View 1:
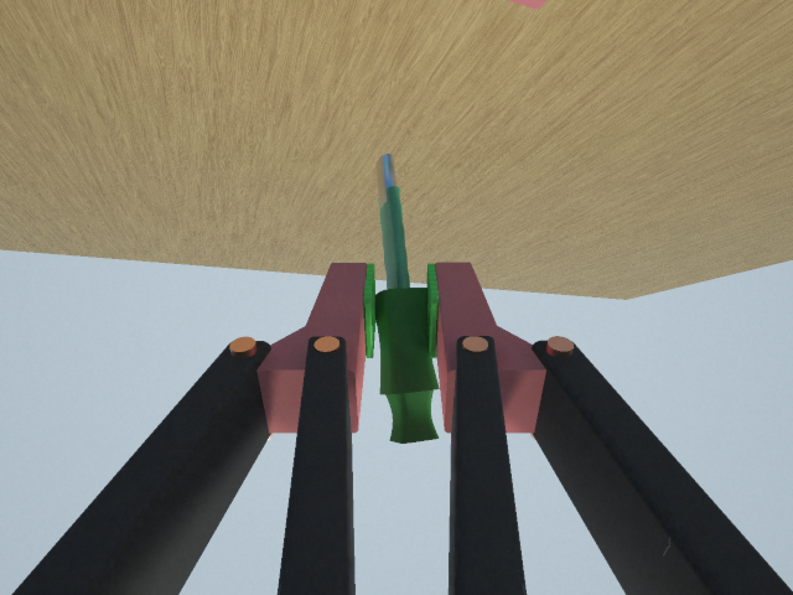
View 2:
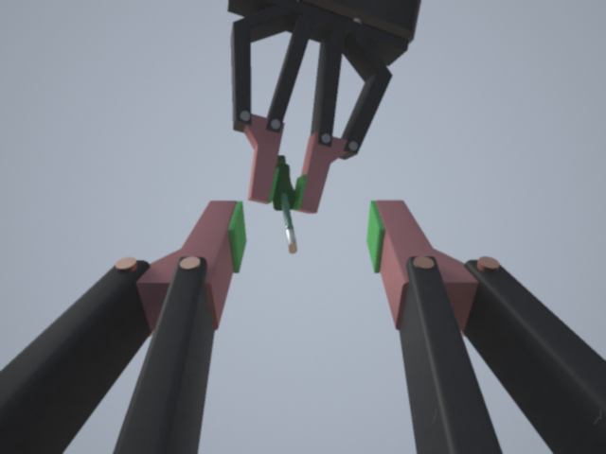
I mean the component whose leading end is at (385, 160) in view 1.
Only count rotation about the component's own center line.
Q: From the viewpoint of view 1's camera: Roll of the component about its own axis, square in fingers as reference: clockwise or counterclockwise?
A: clockwise
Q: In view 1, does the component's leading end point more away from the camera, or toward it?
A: away
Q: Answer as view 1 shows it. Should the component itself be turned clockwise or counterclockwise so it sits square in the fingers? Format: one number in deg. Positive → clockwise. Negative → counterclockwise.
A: -19
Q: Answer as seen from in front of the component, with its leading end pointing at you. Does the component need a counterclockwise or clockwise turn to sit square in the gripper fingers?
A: clockwise
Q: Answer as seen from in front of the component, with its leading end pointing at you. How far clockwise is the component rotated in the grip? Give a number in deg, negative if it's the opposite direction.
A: -19
